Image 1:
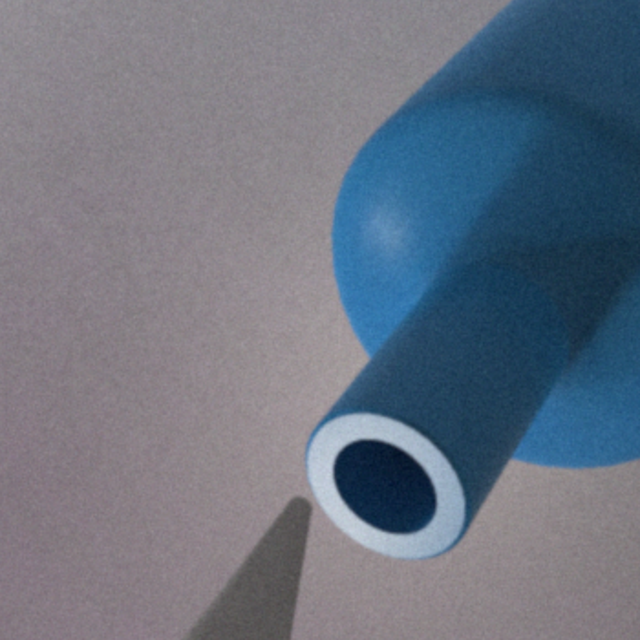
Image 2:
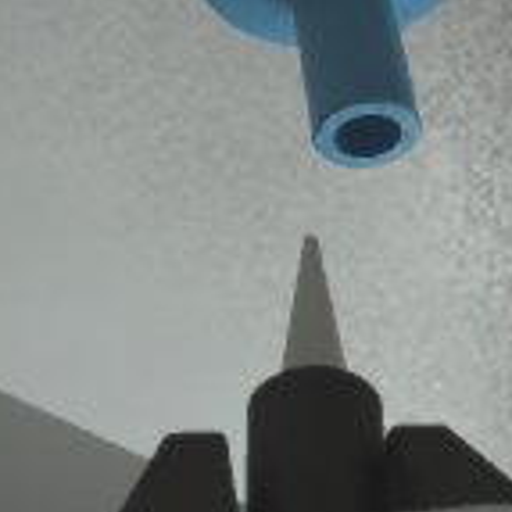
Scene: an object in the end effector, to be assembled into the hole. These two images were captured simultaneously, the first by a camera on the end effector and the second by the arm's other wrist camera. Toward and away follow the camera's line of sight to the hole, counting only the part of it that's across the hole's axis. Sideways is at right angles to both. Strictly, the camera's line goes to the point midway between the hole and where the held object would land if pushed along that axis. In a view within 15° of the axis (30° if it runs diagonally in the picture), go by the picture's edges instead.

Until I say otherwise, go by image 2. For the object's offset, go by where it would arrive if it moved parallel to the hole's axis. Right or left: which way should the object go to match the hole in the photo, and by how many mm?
Right, 9 mm

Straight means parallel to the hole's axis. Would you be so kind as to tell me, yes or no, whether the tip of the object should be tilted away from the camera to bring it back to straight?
No

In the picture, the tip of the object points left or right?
right
